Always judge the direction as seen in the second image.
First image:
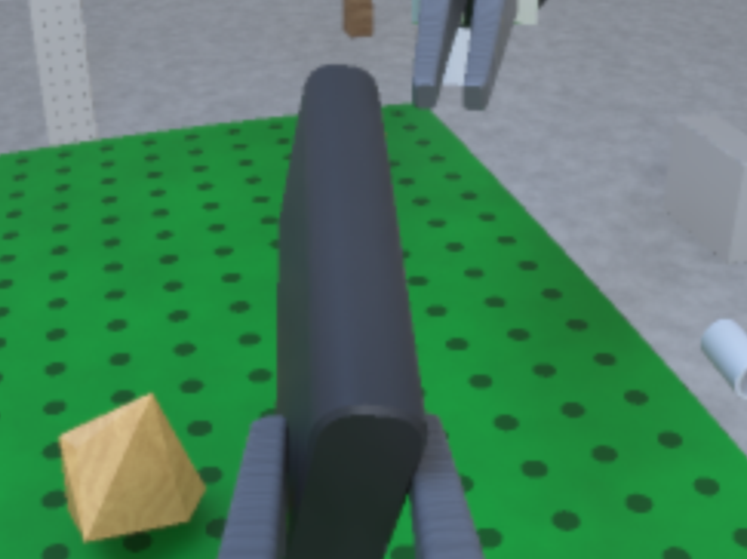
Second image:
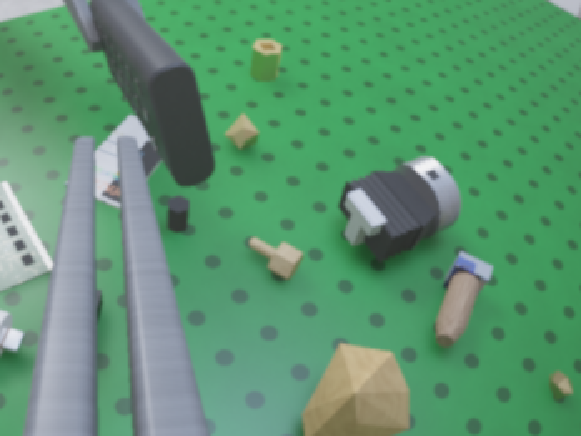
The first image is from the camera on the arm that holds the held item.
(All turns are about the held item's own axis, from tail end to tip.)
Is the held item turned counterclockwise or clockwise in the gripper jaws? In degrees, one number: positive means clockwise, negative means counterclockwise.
-11.7
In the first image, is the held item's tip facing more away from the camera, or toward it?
Away
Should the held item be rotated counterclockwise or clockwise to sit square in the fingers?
Clockwise
